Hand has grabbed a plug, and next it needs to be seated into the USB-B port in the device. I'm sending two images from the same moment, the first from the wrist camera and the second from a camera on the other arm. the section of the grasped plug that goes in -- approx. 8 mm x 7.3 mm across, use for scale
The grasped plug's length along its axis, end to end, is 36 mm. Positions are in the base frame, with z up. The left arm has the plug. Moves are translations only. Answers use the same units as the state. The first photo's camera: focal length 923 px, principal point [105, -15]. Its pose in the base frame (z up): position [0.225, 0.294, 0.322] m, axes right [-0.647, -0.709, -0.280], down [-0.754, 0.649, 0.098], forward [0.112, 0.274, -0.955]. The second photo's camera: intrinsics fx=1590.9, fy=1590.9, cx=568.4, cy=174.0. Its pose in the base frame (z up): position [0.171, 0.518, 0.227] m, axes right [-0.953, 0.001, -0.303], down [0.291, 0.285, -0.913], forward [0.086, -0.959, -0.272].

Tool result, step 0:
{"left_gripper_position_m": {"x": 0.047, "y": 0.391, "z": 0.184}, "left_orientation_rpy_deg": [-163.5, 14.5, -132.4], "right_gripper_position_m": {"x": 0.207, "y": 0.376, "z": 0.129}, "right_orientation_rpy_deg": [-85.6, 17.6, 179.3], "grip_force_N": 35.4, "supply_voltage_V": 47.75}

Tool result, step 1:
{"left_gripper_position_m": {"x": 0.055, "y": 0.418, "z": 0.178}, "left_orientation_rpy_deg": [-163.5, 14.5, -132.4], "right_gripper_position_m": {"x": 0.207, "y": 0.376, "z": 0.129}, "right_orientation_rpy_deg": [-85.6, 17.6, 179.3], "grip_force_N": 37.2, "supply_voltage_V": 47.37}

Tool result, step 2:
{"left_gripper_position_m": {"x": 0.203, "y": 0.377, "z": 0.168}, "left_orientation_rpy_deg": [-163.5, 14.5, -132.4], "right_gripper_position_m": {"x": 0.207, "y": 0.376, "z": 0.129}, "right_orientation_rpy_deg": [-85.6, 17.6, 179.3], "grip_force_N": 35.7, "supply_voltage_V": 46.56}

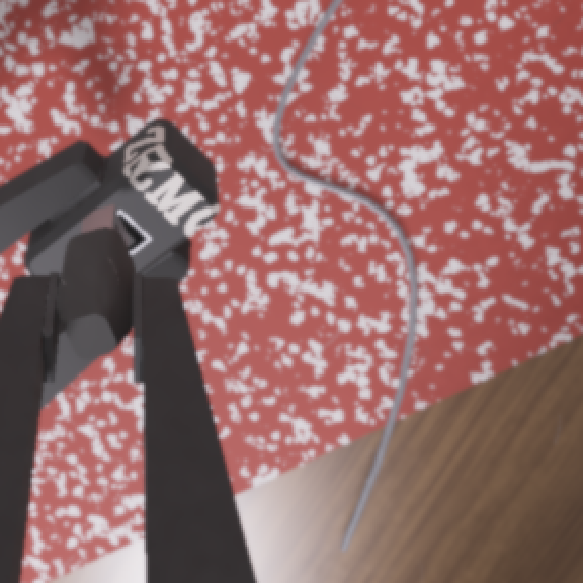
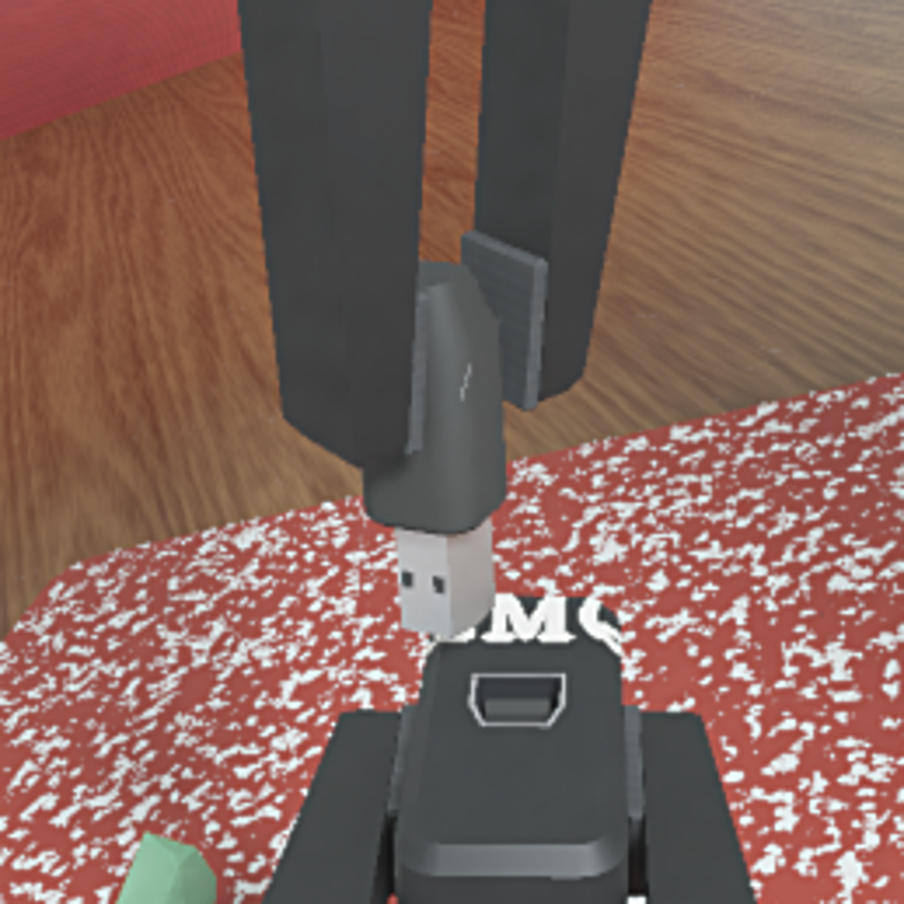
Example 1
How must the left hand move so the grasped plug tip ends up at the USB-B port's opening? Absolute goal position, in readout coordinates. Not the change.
{"x": 0.198, "y": 0.380, "z": 0.159}
